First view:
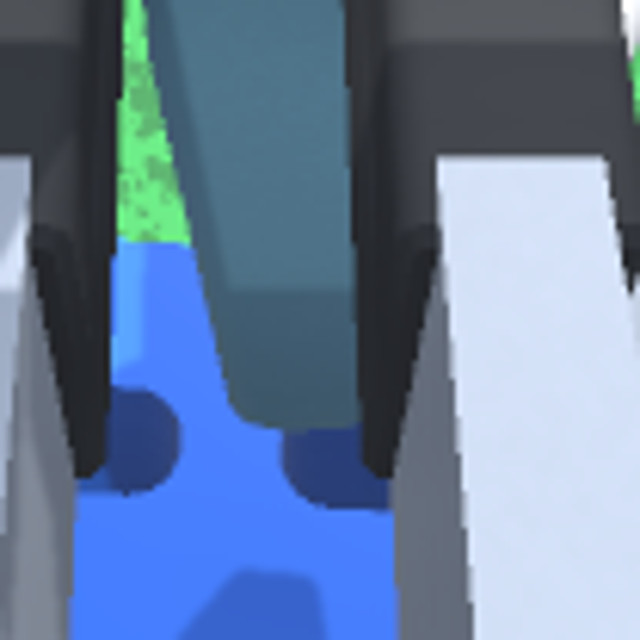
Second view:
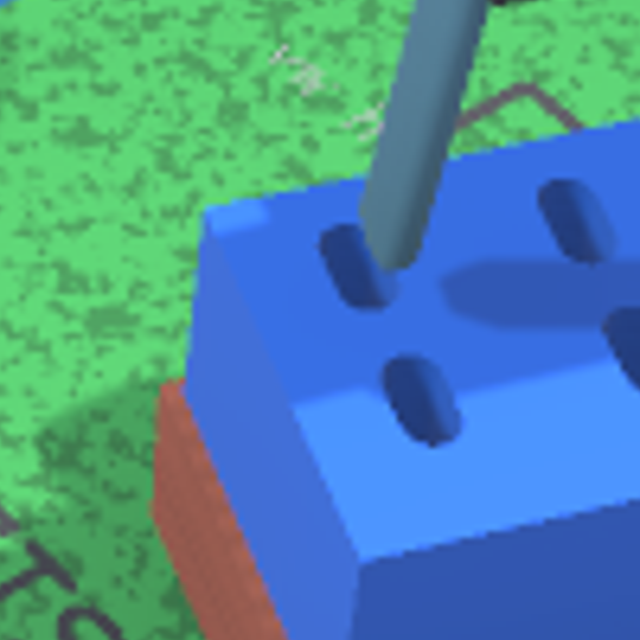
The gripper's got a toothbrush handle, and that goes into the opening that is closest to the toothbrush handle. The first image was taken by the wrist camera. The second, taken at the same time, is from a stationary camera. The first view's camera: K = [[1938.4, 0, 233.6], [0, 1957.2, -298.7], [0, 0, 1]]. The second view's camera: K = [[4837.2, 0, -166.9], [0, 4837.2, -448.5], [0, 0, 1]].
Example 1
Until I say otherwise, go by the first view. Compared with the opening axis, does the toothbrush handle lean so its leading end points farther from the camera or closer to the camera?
farther
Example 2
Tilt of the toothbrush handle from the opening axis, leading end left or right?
right
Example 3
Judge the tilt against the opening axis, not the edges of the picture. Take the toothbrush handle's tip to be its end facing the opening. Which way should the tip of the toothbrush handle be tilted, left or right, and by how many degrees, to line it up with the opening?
Left, 4 degrees
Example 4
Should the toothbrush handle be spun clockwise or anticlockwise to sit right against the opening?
clockwise
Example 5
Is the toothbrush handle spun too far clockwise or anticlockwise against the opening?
anticlockwise
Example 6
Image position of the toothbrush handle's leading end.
(310, 409)
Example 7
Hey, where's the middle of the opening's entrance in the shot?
(376, 455)
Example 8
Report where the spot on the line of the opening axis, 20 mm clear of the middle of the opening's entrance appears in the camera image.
(394, 343)
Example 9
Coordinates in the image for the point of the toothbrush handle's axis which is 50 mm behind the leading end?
(261, 64)
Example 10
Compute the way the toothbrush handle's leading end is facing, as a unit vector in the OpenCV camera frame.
[0.08, 0.62, 0.78]
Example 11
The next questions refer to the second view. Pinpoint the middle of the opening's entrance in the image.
(358, 267)
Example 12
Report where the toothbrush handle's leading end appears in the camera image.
(382, 251)
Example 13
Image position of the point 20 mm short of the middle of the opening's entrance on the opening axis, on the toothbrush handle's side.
(374, 159)
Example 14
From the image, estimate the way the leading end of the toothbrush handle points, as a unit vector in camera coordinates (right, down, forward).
[-0.09, 0.70, 0.71]
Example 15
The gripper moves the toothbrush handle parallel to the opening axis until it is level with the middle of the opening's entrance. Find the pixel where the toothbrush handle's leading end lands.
(375, 298)
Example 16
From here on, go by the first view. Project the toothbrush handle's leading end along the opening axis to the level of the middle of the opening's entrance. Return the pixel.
(306, 455)
